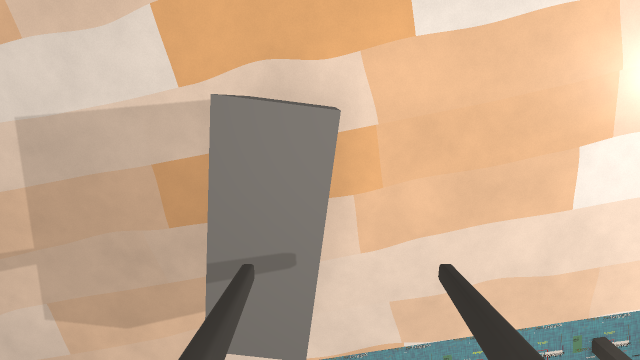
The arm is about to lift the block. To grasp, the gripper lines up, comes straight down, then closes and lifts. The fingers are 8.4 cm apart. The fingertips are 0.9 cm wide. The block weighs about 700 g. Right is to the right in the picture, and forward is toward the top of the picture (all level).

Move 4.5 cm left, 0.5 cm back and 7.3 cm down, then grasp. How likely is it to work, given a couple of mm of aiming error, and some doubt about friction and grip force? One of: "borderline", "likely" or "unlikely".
likely

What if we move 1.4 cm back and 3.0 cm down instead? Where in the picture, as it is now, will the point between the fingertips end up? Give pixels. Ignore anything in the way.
(341, 262)

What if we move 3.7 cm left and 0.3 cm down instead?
(265, 267)

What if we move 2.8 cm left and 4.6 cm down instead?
(294, 227)

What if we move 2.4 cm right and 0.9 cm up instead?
(403, 283)

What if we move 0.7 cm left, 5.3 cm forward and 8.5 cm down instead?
(329, 133)
